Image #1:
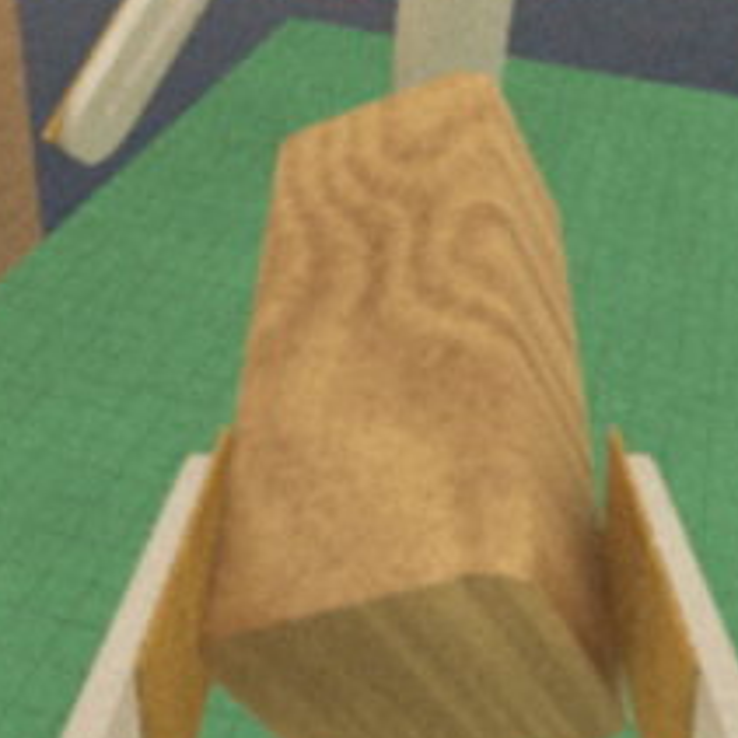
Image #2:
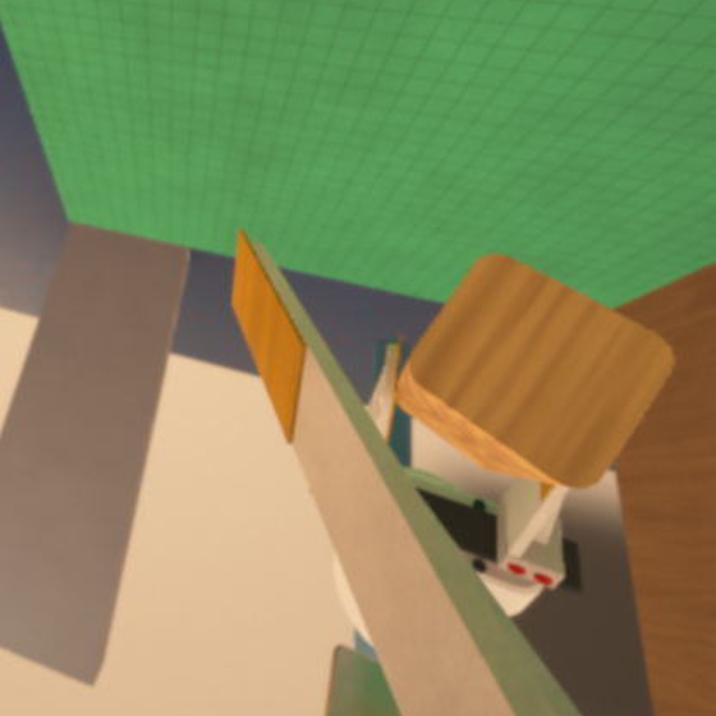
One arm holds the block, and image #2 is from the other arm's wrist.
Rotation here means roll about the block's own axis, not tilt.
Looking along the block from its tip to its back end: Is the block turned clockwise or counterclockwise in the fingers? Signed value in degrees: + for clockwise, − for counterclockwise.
24.2
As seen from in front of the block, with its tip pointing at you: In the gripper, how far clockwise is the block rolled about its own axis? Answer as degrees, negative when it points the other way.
24.2
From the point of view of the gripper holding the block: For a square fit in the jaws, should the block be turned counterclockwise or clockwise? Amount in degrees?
Clockwise, 24.2°
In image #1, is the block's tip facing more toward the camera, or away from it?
Away
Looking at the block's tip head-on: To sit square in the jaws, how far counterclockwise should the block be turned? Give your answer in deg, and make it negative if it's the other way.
24.2
